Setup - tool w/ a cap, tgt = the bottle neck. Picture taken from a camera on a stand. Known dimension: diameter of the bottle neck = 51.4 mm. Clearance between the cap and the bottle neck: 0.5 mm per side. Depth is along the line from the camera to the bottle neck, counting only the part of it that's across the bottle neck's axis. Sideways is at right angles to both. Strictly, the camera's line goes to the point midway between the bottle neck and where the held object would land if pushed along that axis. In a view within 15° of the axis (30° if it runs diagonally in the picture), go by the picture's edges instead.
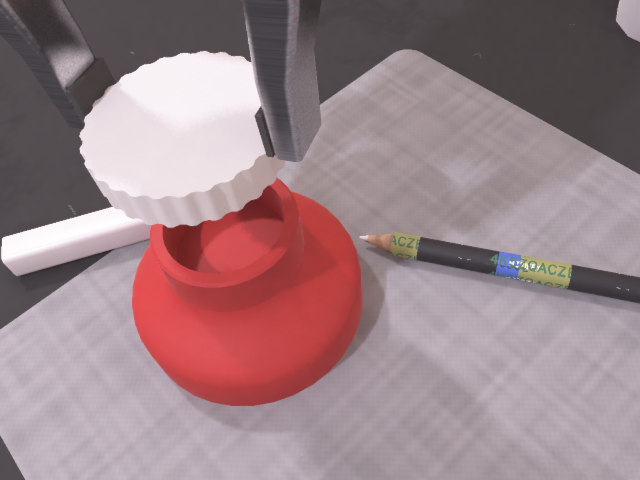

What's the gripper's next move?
It's lined up and straight, so push it straight on.
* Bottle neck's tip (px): (223, 220)
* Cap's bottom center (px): (193, 148)
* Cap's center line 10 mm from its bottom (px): (184, 122)
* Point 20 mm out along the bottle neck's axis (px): (208, 182)
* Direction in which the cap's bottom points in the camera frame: [0.10, 0.57, 0.82]
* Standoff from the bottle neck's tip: 35.8 mm
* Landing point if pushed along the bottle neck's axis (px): (222, 221)
